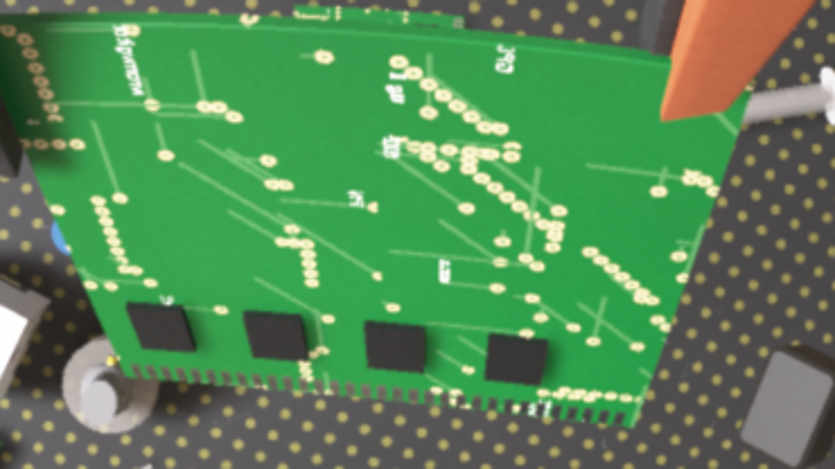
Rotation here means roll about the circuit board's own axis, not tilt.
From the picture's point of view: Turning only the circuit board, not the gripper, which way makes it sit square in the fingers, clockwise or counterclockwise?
counterclockwise
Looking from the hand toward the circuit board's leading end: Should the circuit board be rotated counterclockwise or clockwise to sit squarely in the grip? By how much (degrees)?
5° counterclockwise
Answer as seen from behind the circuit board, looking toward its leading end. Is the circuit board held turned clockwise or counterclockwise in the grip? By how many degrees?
5° clockwise
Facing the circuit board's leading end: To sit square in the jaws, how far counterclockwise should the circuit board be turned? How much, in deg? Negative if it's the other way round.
-5
